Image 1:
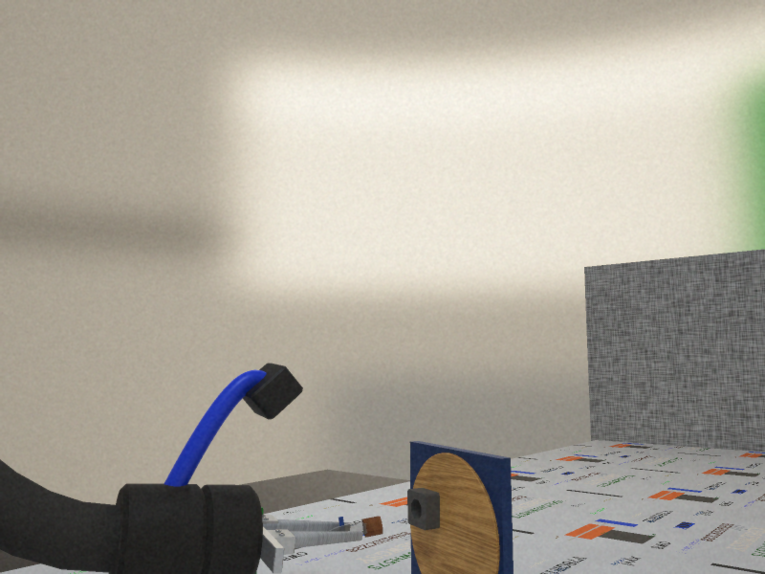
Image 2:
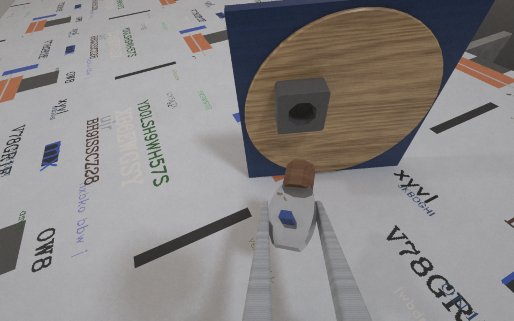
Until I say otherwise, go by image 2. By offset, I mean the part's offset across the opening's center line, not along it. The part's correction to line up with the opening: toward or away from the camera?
Toward
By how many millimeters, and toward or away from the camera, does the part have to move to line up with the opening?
7.6 mm toward the camera.
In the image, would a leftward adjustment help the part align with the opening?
No
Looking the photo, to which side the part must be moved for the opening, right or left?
Right
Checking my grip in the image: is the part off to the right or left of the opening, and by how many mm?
Left, 6.8 mm
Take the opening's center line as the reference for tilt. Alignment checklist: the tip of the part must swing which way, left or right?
left
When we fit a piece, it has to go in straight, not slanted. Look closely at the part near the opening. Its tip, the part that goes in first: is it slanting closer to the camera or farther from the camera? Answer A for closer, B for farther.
A
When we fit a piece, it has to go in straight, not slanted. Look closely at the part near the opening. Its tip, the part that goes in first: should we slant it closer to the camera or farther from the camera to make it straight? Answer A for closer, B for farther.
B
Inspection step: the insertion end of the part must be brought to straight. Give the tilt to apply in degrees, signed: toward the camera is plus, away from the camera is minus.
-3°
